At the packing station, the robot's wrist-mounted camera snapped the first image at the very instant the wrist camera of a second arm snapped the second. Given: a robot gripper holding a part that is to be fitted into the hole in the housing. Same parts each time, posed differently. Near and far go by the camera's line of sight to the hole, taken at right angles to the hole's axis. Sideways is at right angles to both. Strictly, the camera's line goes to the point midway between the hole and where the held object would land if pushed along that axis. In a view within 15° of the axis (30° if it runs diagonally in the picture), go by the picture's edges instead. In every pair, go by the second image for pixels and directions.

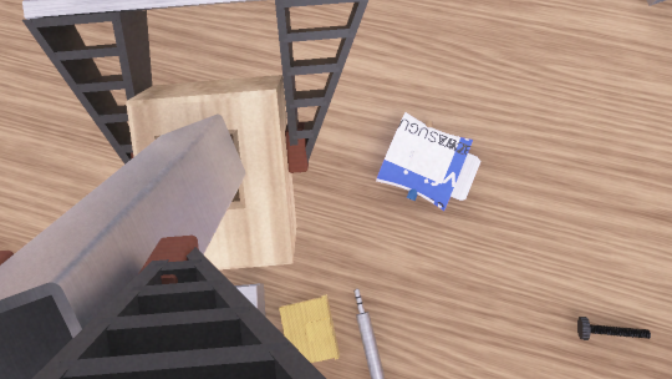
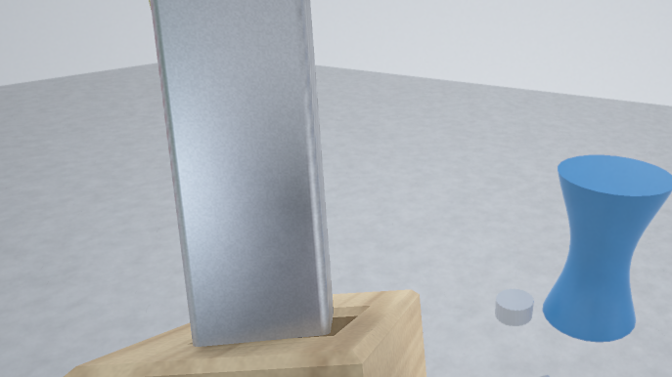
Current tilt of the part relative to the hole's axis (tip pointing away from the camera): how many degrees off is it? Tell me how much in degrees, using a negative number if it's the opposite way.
1.0

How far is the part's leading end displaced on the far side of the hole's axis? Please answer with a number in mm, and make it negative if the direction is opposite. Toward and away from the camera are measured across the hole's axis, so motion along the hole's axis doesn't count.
-3.9

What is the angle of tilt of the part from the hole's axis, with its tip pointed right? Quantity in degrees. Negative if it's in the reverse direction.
-2.0

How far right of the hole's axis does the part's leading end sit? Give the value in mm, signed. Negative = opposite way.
-3.1

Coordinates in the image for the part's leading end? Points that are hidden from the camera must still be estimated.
(272, 325)

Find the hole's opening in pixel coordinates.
(291, 322)

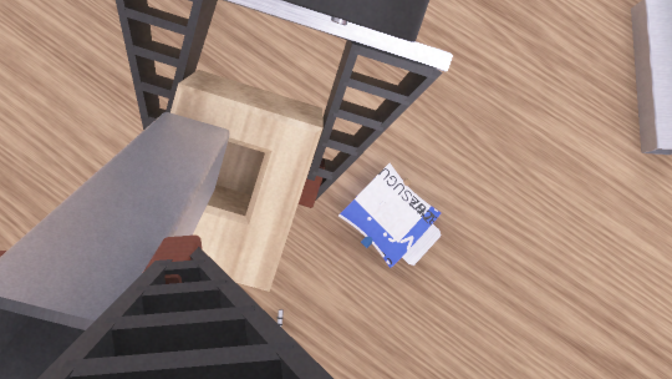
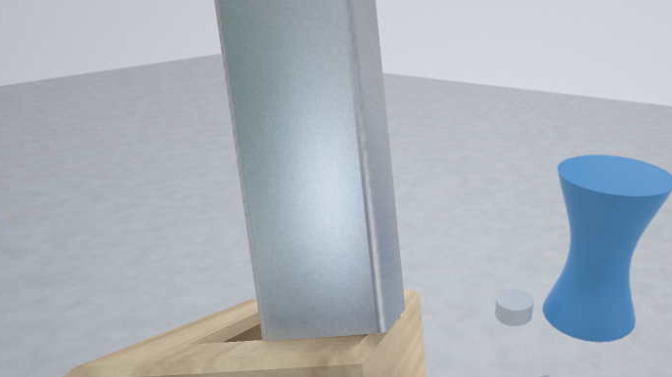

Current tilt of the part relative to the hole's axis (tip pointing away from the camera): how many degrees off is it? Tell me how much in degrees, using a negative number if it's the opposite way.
-0.7

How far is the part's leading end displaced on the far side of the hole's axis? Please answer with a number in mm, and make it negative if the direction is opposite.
-7.8

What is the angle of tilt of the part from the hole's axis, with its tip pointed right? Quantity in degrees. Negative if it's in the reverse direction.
0.2

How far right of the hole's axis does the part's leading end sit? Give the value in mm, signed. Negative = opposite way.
8.5

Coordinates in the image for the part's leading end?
(341, 322)

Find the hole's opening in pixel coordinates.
(291, 322)

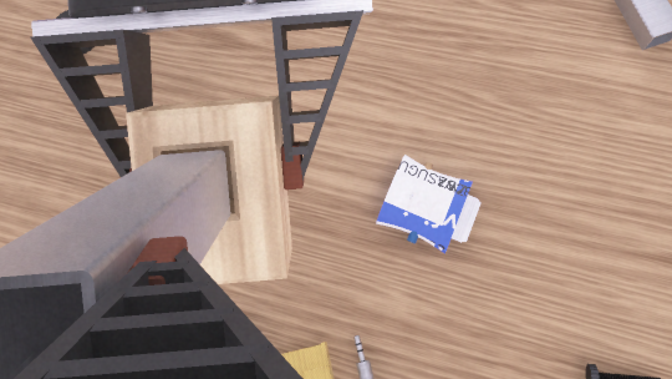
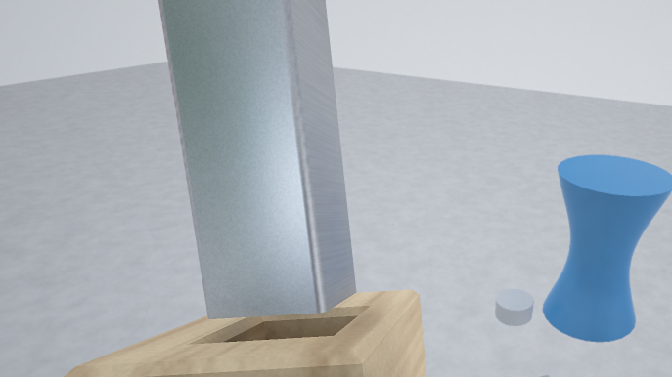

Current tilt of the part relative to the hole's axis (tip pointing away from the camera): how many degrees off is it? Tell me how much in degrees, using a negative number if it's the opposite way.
-0.1

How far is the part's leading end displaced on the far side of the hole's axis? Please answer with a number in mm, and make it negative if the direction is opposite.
0.1

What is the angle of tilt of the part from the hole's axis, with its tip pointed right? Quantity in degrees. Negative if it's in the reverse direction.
0.0

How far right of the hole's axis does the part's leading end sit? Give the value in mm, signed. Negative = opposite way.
0.2

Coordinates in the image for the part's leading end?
(289, 304)

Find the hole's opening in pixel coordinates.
(291, 322)

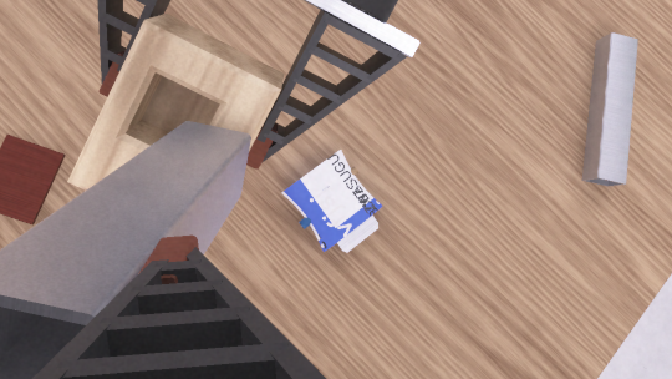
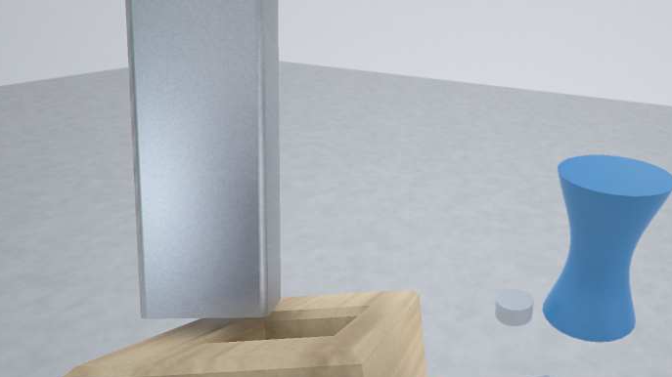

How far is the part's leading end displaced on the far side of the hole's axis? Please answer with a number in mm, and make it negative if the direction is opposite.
11.1

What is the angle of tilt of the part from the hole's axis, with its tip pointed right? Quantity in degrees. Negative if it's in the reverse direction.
-6.2

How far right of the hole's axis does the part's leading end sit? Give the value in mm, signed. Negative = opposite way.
-11.7

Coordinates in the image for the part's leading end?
(219, 307)

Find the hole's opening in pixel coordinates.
(291, 322)

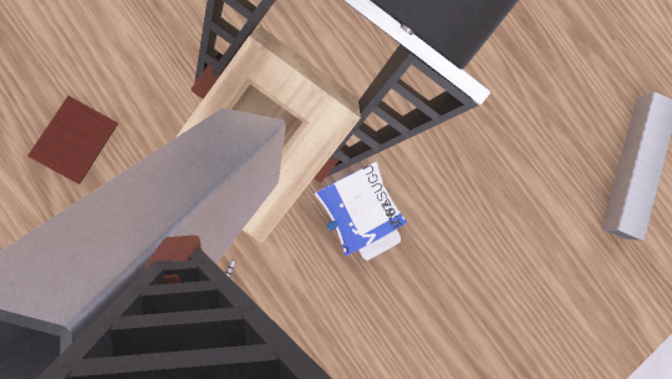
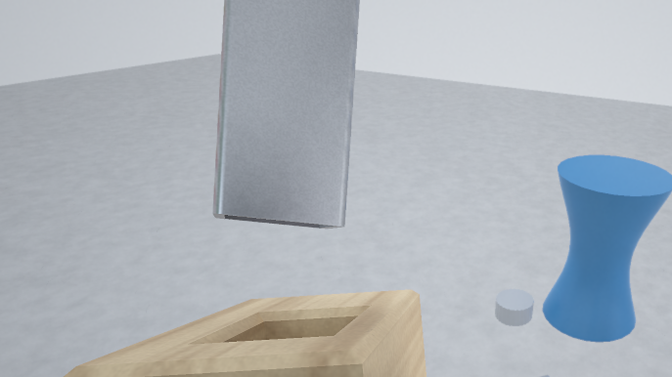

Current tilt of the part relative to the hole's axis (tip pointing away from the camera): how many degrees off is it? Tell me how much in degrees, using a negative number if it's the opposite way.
-2.6

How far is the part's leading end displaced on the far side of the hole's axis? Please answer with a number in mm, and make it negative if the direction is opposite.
0.0

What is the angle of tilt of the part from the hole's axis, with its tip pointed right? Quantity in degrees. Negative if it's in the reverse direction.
-10.0

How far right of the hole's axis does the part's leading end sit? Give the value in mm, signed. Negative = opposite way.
0.0

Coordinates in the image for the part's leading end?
(278, 222)

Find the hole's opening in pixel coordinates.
(291, 322)
